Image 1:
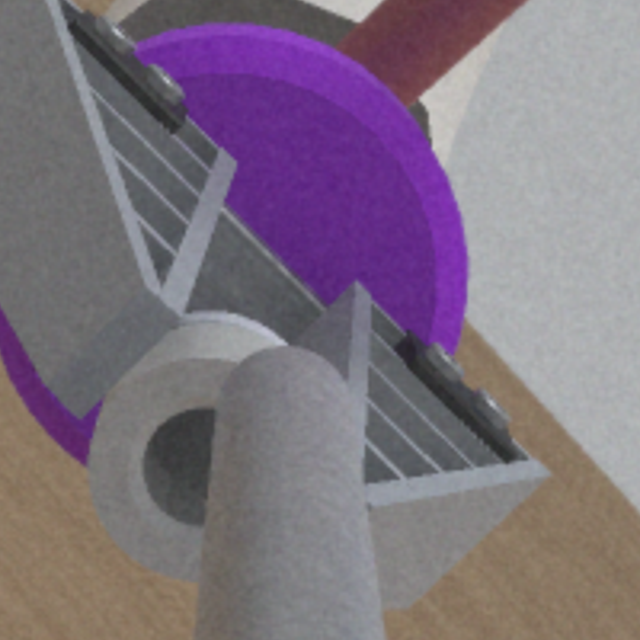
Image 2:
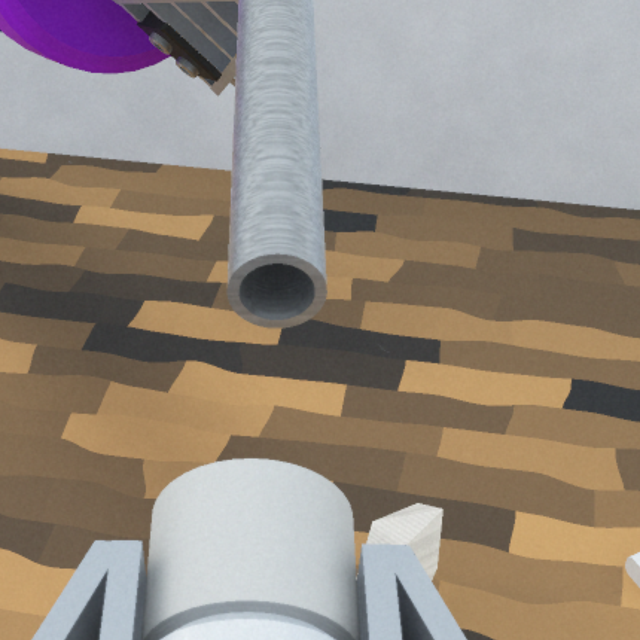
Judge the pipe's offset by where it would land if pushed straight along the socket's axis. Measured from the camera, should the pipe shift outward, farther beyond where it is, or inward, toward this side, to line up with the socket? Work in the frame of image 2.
Outward

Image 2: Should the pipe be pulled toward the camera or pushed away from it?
pushed

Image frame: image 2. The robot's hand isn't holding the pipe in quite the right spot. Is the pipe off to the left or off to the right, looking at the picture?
It's off to the right.

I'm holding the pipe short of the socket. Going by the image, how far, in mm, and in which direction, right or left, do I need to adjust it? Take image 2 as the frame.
2.4 mm, left

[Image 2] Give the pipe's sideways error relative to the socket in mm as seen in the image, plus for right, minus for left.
+2.4 mm
